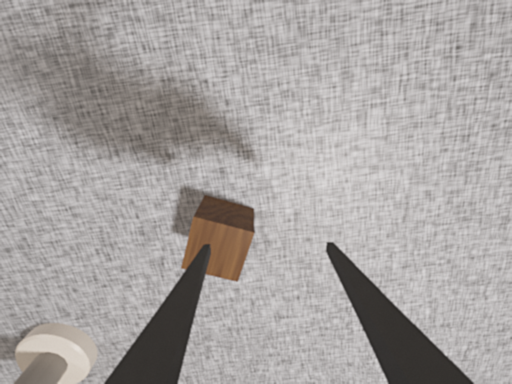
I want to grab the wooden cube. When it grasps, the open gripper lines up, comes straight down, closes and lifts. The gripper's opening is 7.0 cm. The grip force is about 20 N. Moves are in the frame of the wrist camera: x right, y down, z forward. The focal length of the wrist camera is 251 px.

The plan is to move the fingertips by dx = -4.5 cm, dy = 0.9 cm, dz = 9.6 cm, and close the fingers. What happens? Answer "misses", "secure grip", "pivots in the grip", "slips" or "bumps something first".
secure grip

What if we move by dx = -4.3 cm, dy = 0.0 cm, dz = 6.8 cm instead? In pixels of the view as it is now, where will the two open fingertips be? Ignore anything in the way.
(176, 230) and (256, 229)

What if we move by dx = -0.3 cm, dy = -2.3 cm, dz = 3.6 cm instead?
(215, 206) and (308, 205)

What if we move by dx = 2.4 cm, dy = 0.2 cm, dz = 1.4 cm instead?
(251, 246) and (356, 244)

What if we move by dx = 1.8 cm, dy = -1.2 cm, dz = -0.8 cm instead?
(239, 231) and (360, 229)
